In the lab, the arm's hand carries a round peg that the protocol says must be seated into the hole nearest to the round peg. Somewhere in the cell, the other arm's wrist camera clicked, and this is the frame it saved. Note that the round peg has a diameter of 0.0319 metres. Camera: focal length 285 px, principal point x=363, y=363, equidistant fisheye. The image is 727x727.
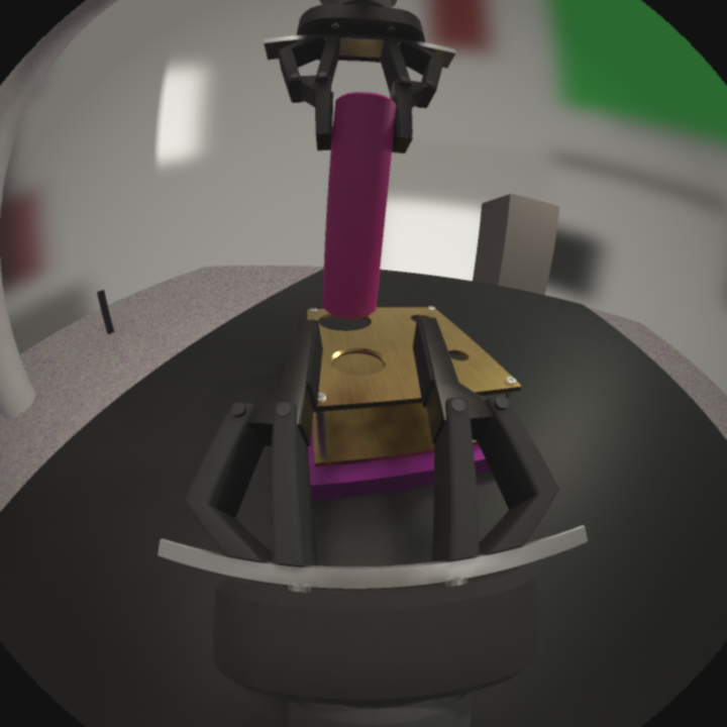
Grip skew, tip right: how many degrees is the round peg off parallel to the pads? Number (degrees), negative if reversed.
-3.4
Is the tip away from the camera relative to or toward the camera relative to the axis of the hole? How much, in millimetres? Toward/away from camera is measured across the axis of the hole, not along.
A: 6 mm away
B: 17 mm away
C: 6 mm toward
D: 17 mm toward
A
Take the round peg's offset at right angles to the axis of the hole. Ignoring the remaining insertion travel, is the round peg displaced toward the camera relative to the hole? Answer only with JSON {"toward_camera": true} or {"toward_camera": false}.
{"toward_camera": false}
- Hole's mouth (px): x=358, y=360
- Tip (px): x=349, y=309
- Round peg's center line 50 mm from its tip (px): x=355, y=225
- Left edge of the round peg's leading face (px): x=325, y=308
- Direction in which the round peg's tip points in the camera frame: [-0.08, 0.85, 0.52]
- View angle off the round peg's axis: 69.5°
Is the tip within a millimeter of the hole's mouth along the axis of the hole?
No
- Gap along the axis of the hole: 31 mm
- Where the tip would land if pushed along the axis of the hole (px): x=348, y=355
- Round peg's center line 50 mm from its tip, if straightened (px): x=351, y=225
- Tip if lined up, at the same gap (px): x=360, y=313
